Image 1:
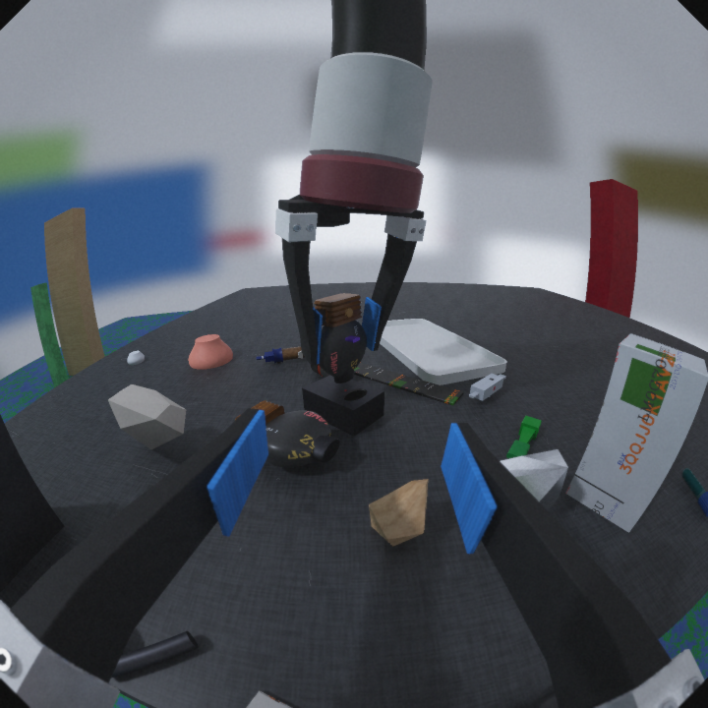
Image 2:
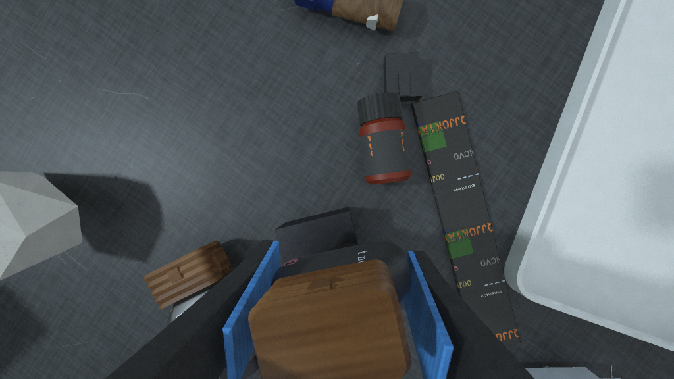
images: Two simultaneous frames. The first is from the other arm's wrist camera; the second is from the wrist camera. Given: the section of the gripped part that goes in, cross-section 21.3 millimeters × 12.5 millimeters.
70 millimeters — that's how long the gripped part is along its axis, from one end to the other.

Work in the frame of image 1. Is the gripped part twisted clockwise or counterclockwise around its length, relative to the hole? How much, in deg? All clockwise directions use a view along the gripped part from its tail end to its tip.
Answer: clockwise, 1°

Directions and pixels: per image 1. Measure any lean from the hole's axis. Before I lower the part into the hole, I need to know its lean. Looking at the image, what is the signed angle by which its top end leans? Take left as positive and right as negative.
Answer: 3°

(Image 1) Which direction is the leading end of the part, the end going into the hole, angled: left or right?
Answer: right

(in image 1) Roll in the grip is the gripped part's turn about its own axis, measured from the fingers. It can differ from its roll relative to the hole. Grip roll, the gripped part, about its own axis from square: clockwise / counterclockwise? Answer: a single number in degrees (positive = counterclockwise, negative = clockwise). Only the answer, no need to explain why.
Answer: 17

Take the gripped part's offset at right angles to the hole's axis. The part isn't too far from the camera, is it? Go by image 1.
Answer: Yes, it is.

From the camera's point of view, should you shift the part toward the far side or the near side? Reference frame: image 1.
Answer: The near side
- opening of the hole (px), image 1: [355, 394]
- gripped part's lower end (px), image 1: [344, 378]
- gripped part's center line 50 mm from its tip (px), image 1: [339, 321]
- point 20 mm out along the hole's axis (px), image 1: [354, 371]
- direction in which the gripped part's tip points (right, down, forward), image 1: [0.07, 0.93, 0.37]
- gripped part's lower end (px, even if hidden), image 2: [345, 256]
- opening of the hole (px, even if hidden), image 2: [333, 302]
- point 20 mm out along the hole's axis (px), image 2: [330, 324]
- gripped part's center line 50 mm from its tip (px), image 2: [335, 303]
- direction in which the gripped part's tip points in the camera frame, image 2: [0.08, -0.02, 1.00]
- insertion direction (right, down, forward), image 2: [0.03, -0.03, 1.00]
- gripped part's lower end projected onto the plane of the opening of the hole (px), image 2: [345, 254]
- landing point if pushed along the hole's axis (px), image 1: [344, 382]

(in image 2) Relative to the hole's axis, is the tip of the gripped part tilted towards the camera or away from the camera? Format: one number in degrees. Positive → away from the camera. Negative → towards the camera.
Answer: 0
